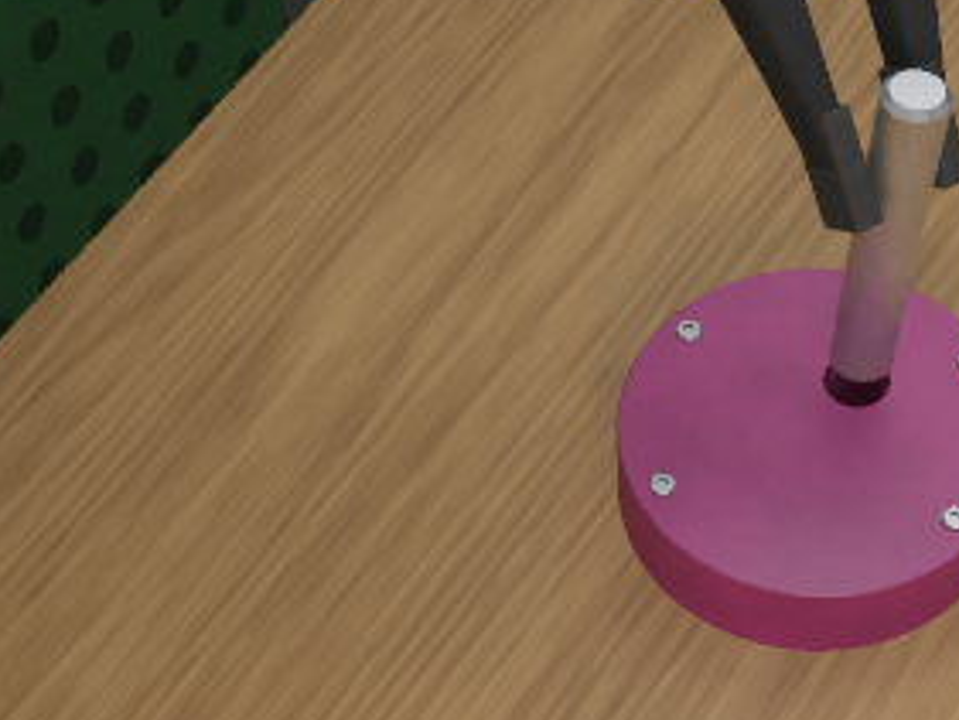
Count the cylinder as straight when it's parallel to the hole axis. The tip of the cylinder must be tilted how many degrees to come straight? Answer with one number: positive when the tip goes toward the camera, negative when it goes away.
-4°
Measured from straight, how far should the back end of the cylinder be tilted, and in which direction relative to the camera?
4°, toward the camera
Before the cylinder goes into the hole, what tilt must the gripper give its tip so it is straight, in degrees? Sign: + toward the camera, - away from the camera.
-4°
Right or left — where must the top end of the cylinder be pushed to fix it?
It must be pushed to the left.
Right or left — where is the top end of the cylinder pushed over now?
It is pushed over to the right.
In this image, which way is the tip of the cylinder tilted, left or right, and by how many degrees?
Left, 3 degrees
